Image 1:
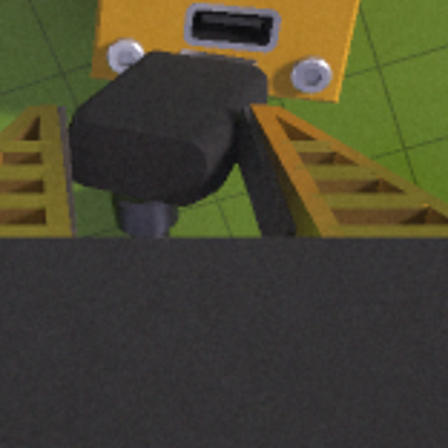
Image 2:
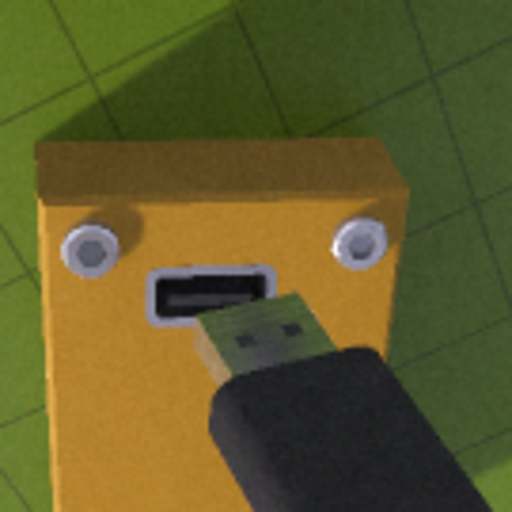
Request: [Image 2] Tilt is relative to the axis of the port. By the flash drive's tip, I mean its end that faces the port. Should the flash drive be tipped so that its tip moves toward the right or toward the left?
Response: Its tip should move toward the right.
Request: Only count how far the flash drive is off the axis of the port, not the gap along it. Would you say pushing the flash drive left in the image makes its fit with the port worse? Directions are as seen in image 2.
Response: No
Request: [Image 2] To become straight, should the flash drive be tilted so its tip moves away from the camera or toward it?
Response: It should be tilted so its tip moves away from the camera.
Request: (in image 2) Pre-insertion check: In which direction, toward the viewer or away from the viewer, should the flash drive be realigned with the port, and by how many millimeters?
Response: Away from the viewer, 2 mm
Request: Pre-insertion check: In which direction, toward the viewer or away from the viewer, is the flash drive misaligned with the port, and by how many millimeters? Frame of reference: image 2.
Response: Toward the viewer, 2 mm
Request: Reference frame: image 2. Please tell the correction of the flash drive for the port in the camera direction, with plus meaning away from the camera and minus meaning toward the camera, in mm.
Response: +2 mm
